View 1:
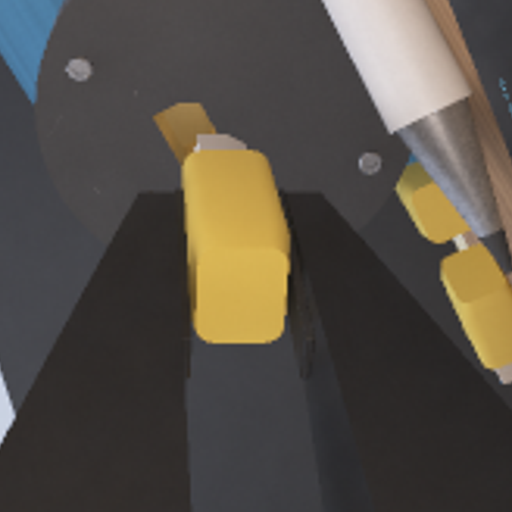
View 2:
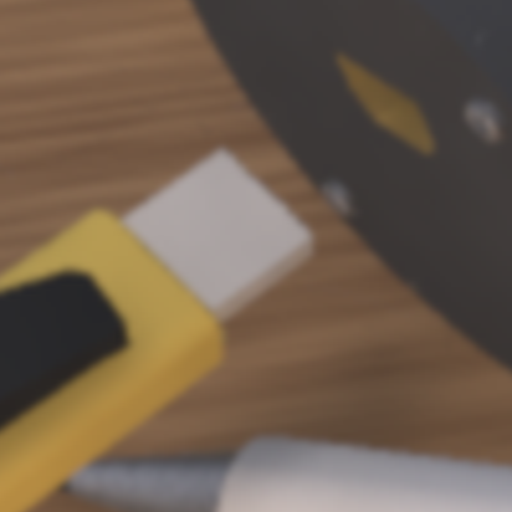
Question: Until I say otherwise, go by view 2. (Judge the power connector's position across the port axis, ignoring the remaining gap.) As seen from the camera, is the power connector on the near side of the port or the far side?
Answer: far

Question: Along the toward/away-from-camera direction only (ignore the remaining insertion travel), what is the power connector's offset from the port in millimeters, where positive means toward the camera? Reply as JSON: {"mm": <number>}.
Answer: {"mm": -5.0}

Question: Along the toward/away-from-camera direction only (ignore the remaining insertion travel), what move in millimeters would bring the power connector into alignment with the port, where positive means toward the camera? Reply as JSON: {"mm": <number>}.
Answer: {"mm": 5.0}

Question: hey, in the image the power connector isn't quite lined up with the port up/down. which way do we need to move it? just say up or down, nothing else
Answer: up

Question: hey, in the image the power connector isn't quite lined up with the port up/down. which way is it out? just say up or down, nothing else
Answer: down

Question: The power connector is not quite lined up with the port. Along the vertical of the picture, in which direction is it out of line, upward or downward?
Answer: Downward
